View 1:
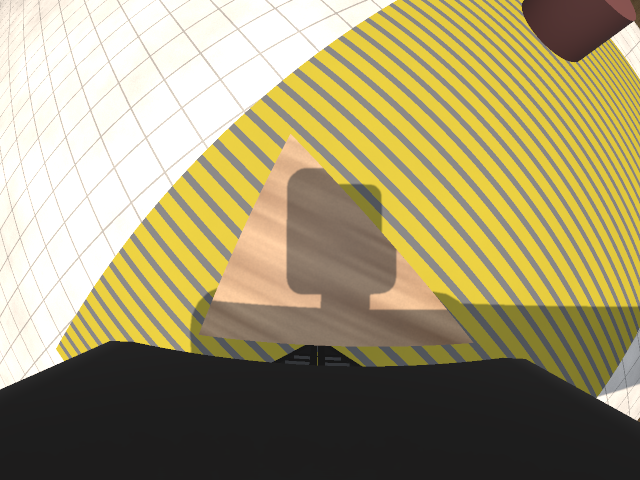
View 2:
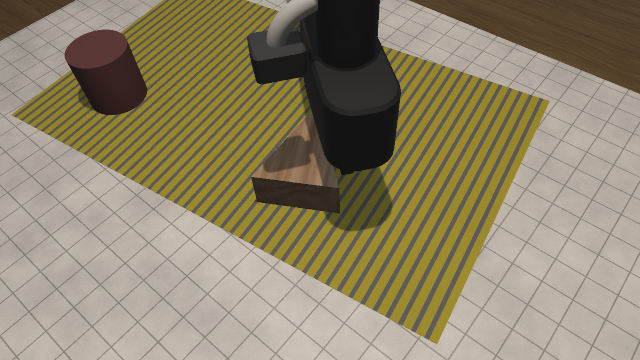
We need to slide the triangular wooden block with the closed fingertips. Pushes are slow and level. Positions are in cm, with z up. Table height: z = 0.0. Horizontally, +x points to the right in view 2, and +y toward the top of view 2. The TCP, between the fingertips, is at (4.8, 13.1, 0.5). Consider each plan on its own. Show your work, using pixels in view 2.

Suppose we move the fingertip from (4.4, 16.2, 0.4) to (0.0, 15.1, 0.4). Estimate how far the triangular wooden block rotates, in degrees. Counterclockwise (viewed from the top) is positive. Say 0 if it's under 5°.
Center of mass: (303, 168)
Path: (341, 146) to (296, 156)
Looking along the push, its line passes 2.8 cm right of the center of mass.
Pushing on the right turns it counterclockwise.
Answer: 26

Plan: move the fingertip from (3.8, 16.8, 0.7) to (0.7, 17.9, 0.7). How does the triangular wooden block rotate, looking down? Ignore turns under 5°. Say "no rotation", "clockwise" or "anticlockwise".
Center of mass: (303, 168)
Path: (335, 140) to (303, 132)
Looking along the push, its line passes 5.2 cm right of the center of mass.
Pushing on the right turns it counterclockwise.
Answer: anticlockwise

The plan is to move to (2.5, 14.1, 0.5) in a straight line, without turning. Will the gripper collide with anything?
Path of the gripper's tip: (346, 170) to (321, 163)
Height above the table: 0.5 cm to 0.5 cm
After 1.3 cm, a finger hits the triangular wooden block at (326, 147).
Answer: Yes

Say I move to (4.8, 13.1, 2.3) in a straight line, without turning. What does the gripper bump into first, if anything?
Path of the gripper's tip: (346, 170) to (346, 158)
Height above the table: 0.5 cm to 2.3 cm
Nothing is in the way.
Answer: Nothing

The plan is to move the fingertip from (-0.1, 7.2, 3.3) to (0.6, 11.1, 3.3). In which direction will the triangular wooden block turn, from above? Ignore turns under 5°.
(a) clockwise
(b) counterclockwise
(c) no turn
Center of mass: (303, 168)
Path: (289, 207) to (299, 170)
The line of the push goes through the center of mass.
That leaves almost no lever to turn it.
Answer: c

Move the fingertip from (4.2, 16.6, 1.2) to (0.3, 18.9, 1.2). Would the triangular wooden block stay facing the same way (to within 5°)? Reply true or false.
Center of mass: (303, 168)
Path: (339, 138) to (299, 122)
Looking along the push, its line passes 5.3 cm right of the center of mass.
Pushing on the right turns it counterclockwise.
Answer: false
